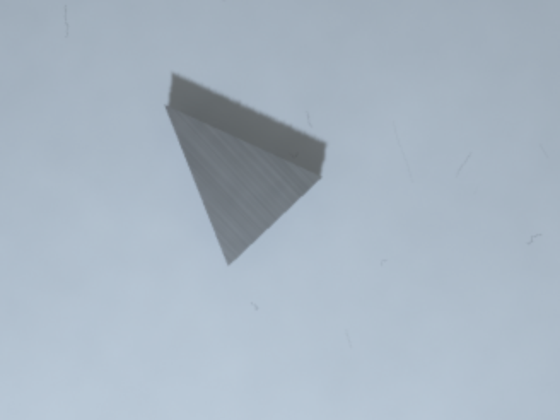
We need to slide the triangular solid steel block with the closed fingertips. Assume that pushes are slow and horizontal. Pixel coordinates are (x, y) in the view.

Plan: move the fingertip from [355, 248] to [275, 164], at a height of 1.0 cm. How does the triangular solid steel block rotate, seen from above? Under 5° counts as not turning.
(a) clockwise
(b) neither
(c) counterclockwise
c
